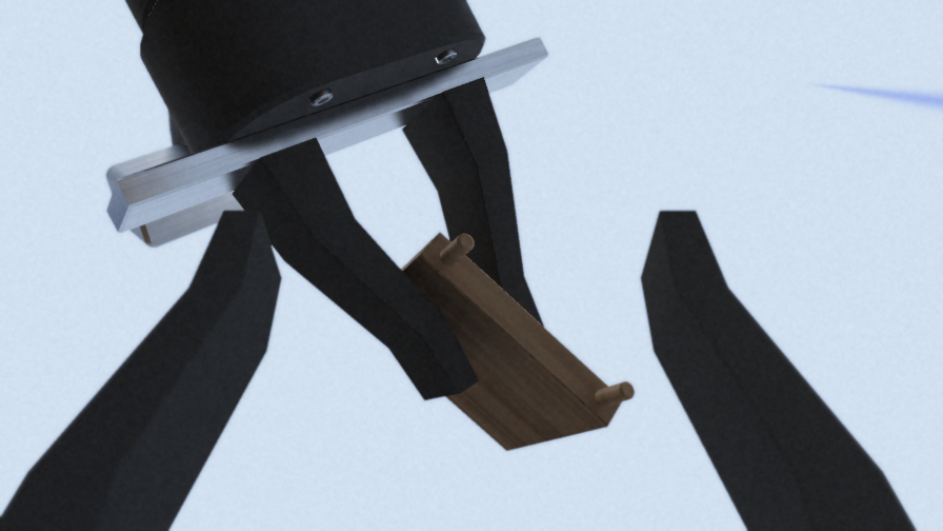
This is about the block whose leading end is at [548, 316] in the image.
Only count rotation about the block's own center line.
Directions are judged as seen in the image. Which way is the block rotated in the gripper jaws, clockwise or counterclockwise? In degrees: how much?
Counterclockwise, 19.0°

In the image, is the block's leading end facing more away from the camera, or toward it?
Toward

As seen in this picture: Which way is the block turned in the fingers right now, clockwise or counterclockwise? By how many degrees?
Counterclockwise, 19.0°

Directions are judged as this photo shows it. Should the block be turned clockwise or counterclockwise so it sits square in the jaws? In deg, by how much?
Clockwise, 19.0°
